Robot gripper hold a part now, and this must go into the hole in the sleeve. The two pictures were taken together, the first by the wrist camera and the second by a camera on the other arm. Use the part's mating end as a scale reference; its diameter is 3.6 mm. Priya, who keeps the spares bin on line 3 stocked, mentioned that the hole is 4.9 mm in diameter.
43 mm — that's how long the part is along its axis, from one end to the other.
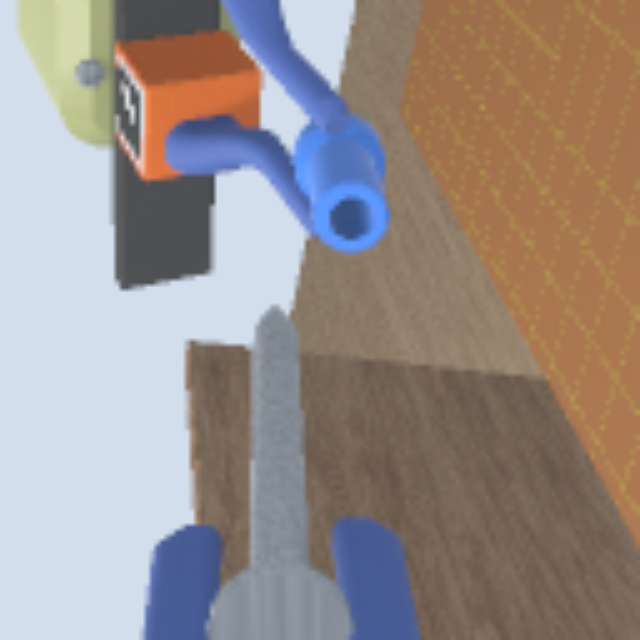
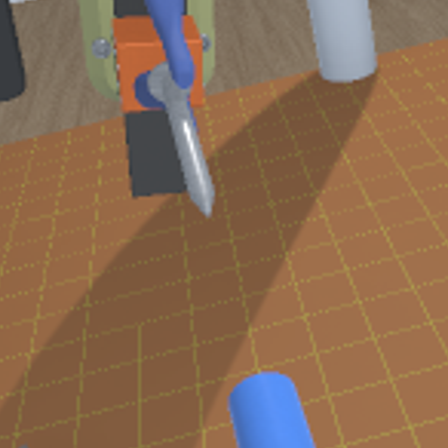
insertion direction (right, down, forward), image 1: [-0.02, -0.26, 0.96]

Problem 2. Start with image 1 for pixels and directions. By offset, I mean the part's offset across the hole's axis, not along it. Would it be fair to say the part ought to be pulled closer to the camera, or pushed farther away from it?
pushed

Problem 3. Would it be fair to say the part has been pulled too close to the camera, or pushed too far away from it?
pulled
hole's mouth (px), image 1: x=351, y=218
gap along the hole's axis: 25.8 mm
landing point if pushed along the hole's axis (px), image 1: x=269, y=203
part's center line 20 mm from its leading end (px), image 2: x=187, y=143

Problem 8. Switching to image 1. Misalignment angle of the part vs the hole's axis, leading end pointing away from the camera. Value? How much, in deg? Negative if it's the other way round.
0
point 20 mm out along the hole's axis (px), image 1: x=369, y=296

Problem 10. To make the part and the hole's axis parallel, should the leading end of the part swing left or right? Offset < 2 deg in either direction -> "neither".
neither
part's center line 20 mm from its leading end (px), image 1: x=276, y=424
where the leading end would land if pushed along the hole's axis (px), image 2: x=244, y=344
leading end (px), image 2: x=208, y=215
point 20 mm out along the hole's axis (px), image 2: x=231, y=288

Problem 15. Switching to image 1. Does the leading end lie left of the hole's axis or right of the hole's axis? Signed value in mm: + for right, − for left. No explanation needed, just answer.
-8.6

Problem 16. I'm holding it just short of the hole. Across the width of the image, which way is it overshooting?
To the left.
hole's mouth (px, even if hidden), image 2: x=261, y=394
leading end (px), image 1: x=275, y=306
